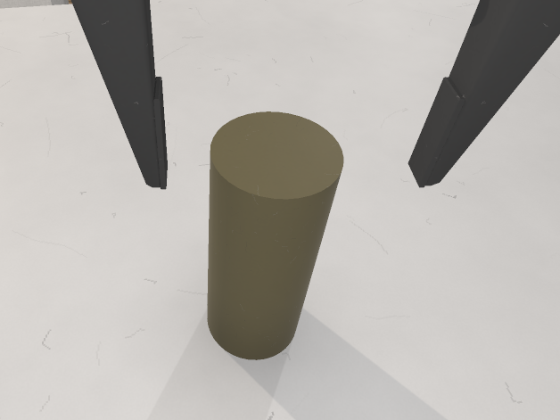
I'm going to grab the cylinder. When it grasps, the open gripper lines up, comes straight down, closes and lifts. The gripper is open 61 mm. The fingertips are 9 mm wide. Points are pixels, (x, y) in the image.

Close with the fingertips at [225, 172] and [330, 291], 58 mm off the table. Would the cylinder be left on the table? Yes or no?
No
